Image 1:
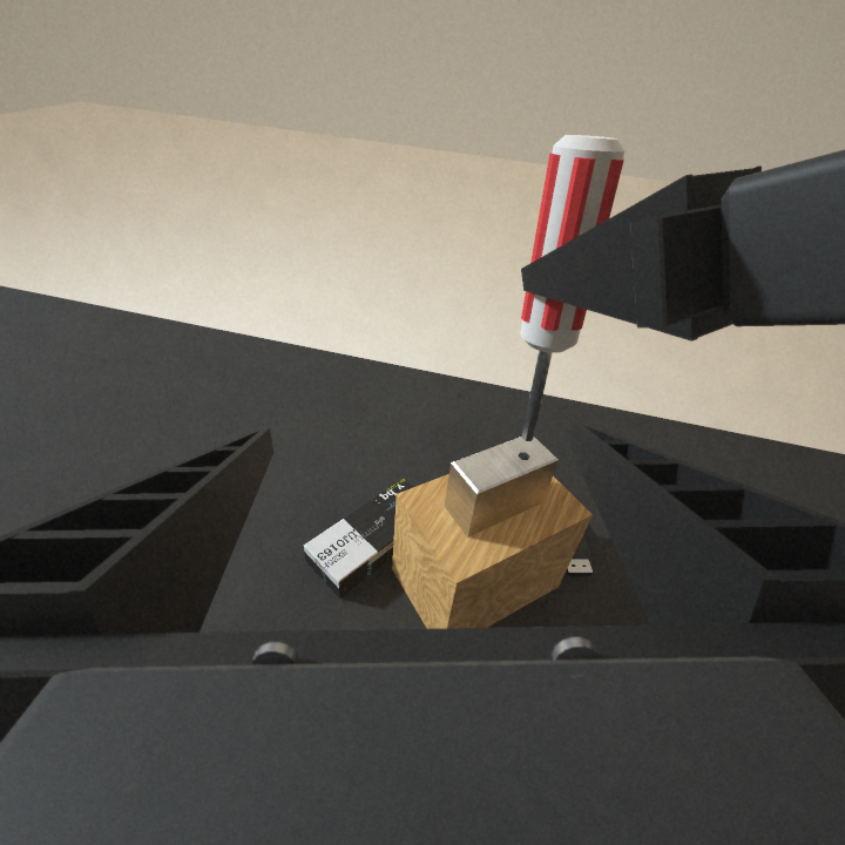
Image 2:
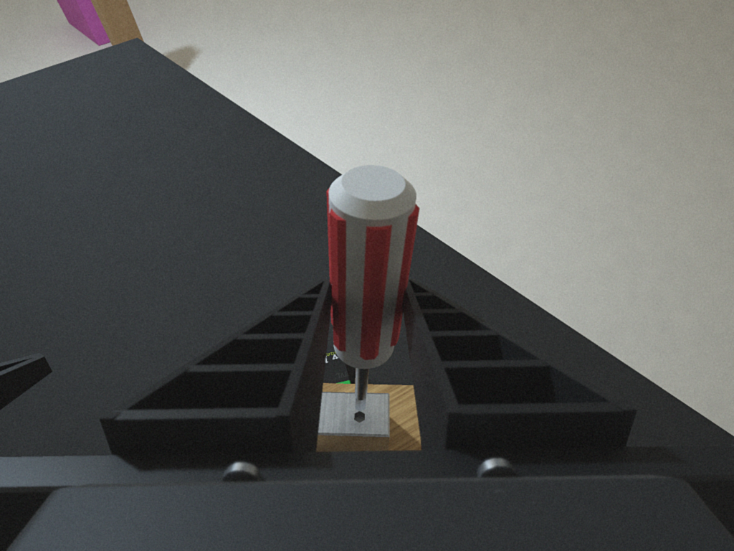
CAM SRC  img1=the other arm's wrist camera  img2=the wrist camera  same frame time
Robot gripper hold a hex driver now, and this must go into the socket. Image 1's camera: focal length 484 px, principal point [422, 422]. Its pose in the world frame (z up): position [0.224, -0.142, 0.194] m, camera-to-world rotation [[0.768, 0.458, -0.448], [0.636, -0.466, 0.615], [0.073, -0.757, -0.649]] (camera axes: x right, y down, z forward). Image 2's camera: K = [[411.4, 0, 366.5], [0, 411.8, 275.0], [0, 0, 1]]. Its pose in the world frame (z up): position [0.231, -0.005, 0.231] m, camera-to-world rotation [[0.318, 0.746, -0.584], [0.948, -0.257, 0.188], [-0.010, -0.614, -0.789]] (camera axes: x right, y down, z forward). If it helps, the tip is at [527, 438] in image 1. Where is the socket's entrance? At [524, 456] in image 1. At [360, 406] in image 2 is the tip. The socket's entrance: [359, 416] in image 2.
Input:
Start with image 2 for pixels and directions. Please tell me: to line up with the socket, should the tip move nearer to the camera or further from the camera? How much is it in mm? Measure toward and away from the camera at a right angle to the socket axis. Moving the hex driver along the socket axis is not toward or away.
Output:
1.3 mm nearer
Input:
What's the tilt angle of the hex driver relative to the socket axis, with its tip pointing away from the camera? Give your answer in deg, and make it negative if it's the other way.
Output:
-6
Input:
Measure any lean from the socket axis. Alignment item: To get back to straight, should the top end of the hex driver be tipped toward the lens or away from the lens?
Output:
The top end should be tipped 6° toward the lens.
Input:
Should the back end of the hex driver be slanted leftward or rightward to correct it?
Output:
It should be slanted leftward.
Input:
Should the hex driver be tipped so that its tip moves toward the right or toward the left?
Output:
Its tip should move toward the right.
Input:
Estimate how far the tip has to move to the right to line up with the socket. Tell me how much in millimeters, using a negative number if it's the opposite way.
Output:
-0.6
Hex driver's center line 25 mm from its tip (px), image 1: [538, 387]
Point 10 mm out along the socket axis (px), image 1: [528, 439]
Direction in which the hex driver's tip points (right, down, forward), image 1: [-0.05, 0.83, 0.55]
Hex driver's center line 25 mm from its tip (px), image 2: [362, 375]
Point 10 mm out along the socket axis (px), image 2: [359, 408]
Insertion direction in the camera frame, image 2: [0.01, 0.61, 0.79]
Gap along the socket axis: 9.1 mm
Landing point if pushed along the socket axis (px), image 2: [360, 413]
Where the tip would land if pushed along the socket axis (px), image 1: [522, 453]
